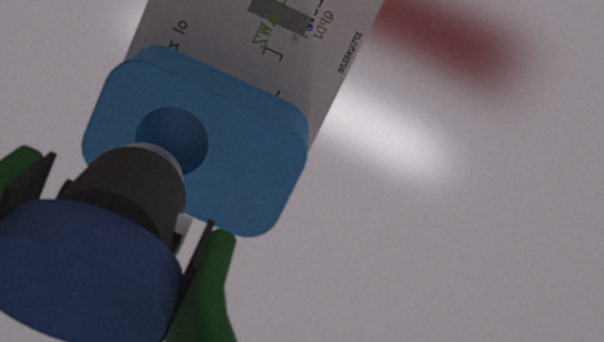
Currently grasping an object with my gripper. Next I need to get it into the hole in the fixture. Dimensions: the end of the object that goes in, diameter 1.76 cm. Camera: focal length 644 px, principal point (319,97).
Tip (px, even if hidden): (144,178)
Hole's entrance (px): (171,142)
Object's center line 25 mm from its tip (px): (113,225)
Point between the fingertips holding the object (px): (118,222)
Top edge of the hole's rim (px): (169,106)
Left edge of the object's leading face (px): (107,179)
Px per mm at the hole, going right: 3.8
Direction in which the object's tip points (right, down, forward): [-0.03, -0.22, 0.97]
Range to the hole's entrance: 17.6 cm
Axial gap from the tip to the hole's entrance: 27 mm
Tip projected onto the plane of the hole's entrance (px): (171,141)
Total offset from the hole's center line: 0 mm
